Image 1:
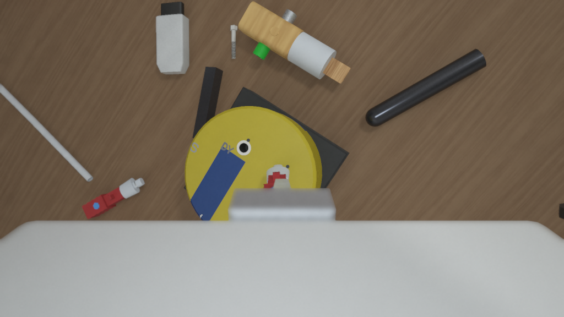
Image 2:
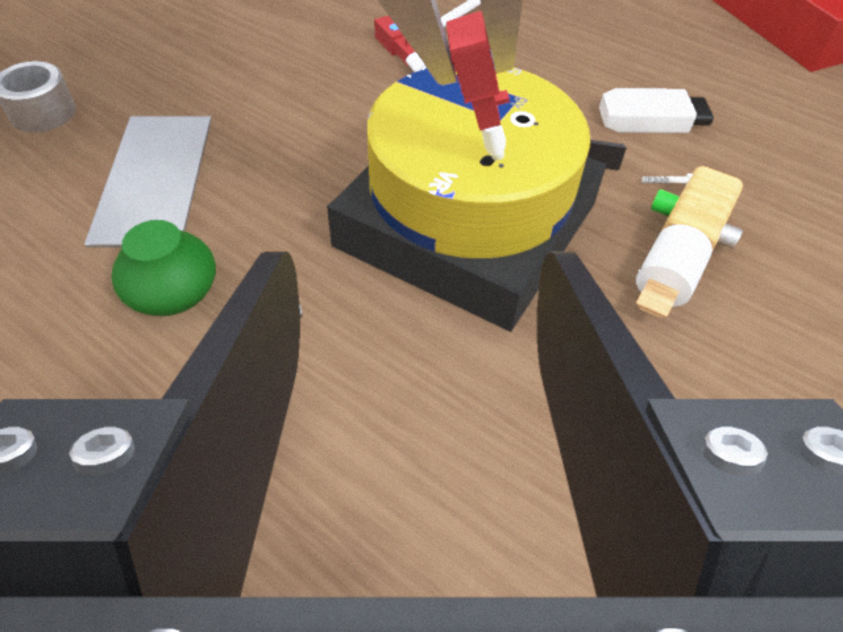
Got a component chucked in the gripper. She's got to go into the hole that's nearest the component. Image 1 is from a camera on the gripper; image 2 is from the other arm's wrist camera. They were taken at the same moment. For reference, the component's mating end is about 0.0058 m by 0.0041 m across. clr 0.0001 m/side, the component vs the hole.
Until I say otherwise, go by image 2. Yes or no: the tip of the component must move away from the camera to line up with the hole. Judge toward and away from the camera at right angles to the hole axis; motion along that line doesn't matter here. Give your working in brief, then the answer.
Image 2: leading end at x=497, y=153, hole at x=487, y=160
Image 1: leading end at x=278, y=167, hole at x=282, y=174
Let g be the gap along the axis, d the offset away from image 2's camera, and s the offset to the right in image 2
s ≈ 3.1 mm
In image 2 it looks 2.7 mm out along the axis: 0.78 g + 0.63 d - 0.01 s = 2.7
In image 1 it looks 1.3 mm out along the axis: 0.24 g + 0.83 d - 0.5 s = 1.3
Solving: g = 0.9 mm, d = 3.2 mm
Final answer: no
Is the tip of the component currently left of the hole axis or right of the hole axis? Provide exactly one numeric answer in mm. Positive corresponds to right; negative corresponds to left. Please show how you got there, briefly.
Leading end at x=497, y=153, hole at x=487, y=160
Gap along the axis ≈ 1.0 mm
Pushed straight in, it lands at x=497, y=156
Its miss has a component of 9.1 px right
Scale that way ≈ 2.96 px/mm
Offset = 9.1 / 2.96 = 3.1 mm
Final answer: +3.1
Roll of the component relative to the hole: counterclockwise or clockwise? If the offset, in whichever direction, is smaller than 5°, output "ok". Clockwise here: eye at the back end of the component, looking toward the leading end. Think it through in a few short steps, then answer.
Across its leading end, its midline runs from x=491, y=155 to x=503, y=152
Matched to the hole, that would run from x=492, y=152 to x=503, y=155
So it's rolled about 35° counterclockwise
Final answer: counterclockwise
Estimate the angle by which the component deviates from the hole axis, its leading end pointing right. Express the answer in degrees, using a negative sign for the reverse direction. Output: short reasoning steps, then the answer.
Leading end at x=497, y=153
50 mm back along its center line: x=469, y=42
If it were straight, that would be at x=518, y=10
The difference has a component of 44.0 px left
At about 3.62 px/mm, that's 44.0 / 3.62 = 12.2 mm
Its back end leans asin(12.2 / 50) = 14° that way, so its leading end points right
Final answer: +14
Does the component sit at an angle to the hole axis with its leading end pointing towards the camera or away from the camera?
away
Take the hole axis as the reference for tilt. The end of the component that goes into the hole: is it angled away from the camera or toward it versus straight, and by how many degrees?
Away from the camera, 16°
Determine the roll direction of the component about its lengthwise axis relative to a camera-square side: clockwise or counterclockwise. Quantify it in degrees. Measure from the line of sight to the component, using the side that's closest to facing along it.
Hard to tell from this view: probably between 10° clockwise and 18° counterclockwise. A closer look or another angle would help.
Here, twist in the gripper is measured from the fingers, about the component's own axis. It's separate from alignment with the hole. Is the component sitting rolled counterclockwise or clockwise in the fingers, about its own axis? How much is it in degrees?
counterclockwise, 4°
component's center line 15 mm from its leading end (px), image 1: x=277, y=178
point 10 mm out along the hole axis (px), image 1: x=278, y=175
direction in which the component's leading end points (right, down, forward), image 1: [0.00, -0.32, 0.95]
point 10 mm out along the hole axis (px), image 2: x=490, y=136
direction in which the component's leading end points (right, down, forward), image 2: [0.26, 0.40, 0.88]
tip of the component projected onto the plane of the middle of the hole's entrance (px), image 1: x=278, y=167
